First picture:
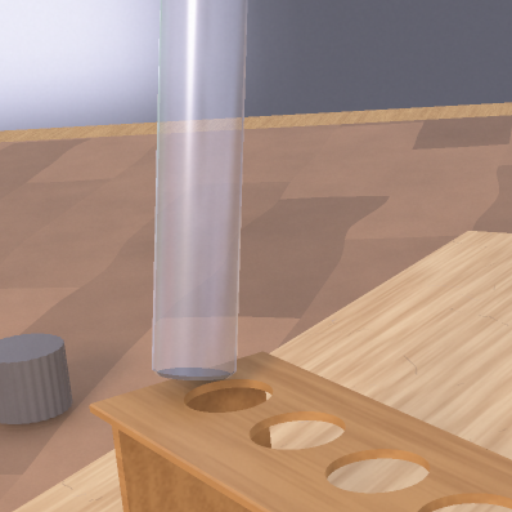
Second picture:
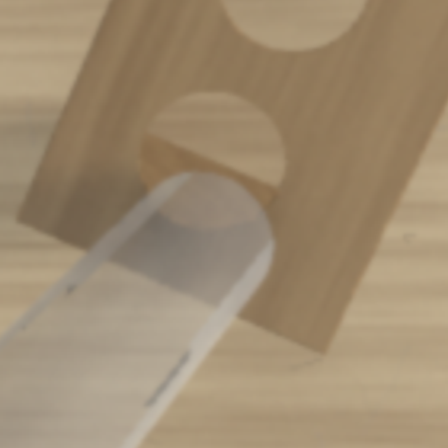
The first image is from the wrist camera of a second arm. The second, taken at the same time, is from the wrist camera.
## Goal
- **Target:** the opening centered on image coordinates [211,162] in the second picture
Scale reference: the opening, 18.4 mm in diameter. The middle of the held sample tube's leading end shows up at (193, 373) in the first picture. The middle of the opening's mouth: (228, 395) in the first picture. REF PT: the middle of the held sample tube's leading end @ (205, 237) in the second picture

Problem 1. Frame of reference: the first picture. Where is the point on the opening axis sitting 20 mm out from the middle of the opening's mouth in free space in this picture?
(218, 302)

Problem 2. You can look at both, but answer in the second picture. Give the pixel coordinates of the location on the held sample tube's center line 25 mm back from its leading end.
(150, 298)

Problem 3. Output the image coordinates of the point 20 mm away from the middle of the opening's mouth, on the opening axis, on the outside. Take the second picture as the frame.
(207, 206)

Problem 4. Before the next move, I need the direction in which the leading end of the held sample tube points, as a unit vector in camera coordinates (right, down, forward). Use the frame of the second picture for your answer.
[0.40, -0.21, 0.89]

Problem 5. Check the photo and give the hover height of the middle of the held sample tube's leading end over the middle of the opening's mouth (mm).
3.3

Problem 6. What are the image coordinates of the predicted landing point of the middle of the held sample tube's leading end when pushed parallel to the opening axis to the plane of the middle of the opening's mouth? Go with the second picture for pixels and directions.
(206, 229)

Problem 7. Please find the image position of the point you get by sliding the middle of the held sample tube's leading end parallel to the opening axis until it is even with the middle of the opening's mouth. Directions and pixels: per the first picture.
(195, 388)

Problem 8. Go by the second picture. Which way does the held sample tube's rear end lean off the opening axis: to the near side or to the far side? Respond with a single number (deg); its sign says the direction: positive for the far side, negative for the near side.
1

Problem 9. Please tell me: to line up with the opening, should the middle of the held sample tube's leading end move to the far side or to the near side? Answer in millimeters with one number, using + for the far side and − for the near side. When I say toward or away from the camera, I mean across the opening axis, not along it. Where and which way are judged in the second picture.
-8.9

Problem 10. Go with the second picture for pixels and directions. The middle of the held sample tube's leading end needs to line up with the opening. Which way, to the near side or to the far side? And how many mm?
8.9 mm to the near side

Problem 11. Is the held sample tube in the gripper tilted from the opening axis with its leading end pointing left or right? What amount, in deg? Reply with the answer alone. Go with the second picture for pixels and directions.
13 deg right

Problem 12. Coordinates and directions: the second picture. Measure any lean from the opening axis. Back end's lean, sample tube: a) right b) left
b
